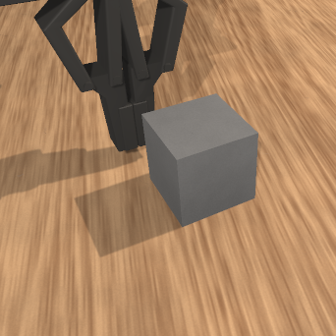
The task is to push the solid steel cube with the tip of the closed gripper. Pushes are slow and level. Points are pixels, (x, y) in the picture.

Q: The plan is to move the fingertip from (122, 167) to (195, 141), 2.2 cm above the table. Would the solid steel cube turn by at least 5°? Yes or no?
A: Yes
